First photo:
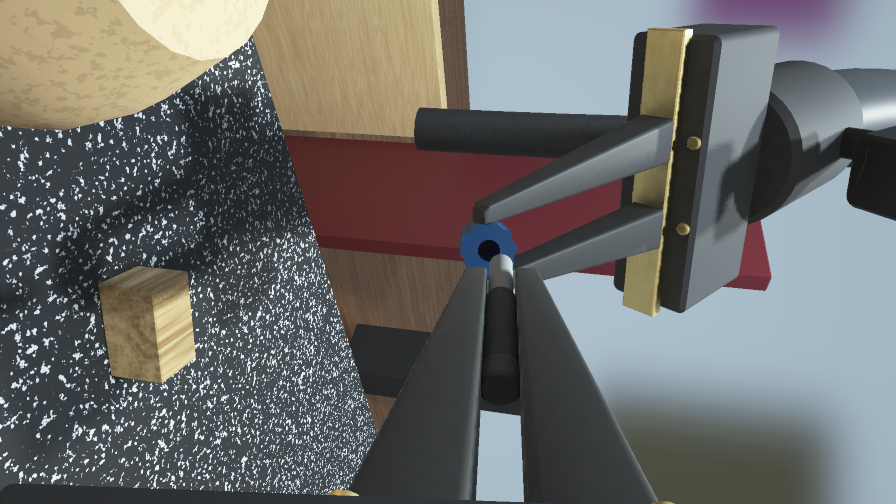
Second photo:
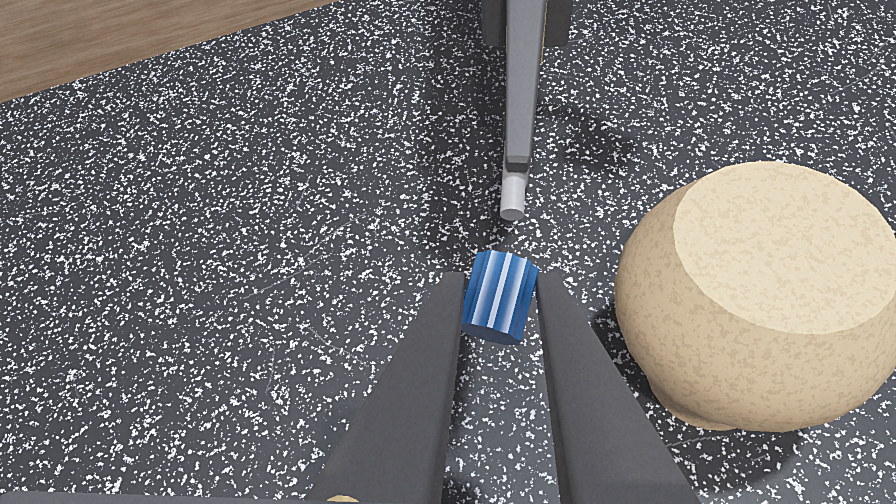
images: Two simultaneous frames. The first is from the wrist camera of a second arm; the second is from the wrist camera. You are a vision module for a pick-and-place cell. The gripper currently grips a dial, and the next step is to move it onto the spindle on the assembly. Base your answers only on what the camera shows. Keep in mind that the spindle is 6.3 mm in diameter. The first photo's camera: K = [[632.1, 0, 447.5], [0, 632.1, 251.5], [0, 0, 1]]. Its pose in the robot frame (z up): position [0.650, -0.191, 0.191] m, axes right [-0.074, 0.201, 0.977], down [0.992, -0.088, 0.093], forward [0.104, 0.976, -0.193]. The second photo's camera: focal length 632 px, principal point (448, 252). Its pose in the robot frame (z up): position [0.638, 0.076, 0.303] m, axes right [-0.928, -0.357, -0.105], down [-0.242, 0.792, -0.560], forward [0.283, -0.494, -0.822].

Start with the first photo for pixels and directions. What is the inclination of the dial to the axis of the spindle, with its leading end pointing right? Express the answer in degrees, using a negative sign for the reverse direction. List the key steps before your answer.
Leading end at (488, 250)
10 mm back along its center line: (486, 245)
If it were straight, that would be at (489, 239)
The difference has a component of 3.2 px left
At about 3.24 px/mm, that's 3.2 / 3.24 = 1.0 mm
Its rear end leans asin(1.0 / 10) = 6° that way, so its leading end points right
Answer: 6
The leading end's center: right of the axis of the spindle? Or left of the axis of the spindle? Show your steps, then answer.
Leading end at (488, 250), spindle at (501, 264)
Gap along the axis ≈ 12.4 mm
Pushed straight on, it lands at (488, 266)
Its miss has a component of 13.0 px left
Scale that way ≈ 3.65 px/mm
Offset = 13.0 / 3.65 = 3.6 mm
Answer: Left
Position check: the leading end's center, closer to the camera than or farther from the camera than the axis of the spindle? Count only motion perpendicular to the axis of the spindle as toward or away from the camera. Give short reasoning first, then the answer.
The first photo: leading end at (488, 250), spindle at (501, 264)
The second photo: leading end at (507, 263), spindle at (511, 214)
Let g be the gap along the axis, d the offset away from the first photo's camera, and s the offset to the right in the first photo
s ≈ -3.6 mm
In the first photo it looks 4.1 mm out along the axis: 0.37 g - 0.93 d - 0.03 s = 4.1
In the second photo it looks 12.6 mm out along the axis: 0.87 g + 0.02 d - 0.49 s = 12.6
Solving: g = 12.4 mm, d = 0.7 mm
Answer: Farther
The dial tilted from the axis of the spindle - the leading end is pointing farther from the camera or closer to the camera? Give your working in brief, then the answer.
Leading end at (488, 250)
10 mm back along its center line: (486, 245)
If it were straight, that would be at (489, 239)
The difference has a component of 6.0 px farther from the camera
At about 3.05 px/mm, that's 6.0 / 3.05 = 2.0 mm
Its rear end leans asin(2.0 / 10) = 12° that way, so its leading end points closer to the camera
Answer: Closer
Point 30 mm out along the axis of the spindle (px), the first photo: (501, 230)
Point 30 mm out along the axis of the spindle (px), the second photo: (505, 323)
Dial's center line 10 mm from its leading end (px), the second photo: (497, 300)
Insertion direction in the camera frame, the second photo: [0.09, -0.90, 0.44]
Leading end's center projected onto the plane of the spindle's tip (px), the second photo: (509, 221)
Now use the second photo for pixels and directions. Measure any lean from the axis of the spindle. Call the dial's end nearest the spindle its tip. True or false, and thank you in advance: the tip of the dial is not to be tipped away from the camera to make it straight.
False
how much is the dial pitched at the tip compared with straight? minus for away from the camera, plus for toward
+6°
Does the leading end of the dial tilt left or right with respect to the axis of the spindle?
Right
